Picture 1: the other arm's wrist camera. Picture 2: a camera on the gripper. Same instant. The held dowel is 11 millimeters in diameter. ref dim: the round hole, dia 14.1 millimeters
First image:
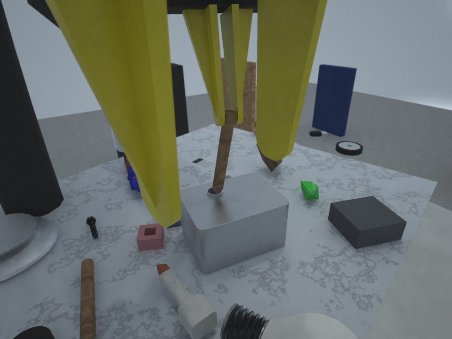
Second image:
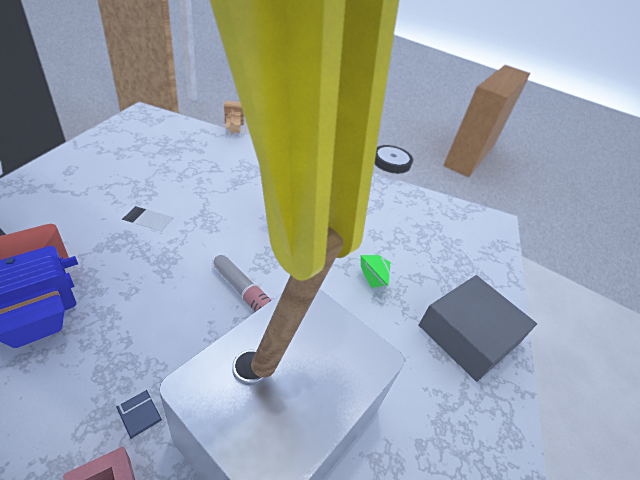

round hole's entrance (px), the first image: (214, 190)
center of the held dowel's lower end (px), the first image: (216, 192)
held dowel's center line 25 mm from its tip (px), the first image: (220, 172)
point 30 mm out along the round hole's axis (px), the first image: (213, 164)
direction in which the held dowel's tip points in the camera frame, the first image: [-0.15, 0.84, 0.52]
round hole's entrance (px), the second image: (250, 365)
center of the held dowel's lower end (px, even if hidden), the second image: (260, 372)
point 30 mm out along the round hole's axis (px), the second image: (253, 327)
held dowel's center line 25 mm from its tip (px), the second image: (274, 343)
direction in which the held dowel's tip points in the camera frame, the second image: [-0.33, 0.69, 0.64]
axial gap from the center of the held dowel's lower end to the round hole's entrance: 0.9 mm
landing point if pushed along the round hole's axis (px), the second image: (259, 373)
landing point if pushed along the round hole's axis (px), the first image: (217, 193)

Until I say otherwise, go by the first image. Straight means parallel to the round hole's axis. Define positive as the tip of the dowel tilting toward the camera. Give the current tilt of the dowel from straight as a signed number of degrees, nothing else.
-4.9

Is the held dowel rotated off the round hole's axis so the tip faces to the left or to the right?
left

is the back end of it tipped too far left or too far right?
right

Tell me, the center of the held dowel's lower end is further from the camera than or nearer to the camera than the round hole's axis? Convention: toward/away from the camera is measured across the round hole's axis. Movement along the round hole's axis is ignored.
nearer
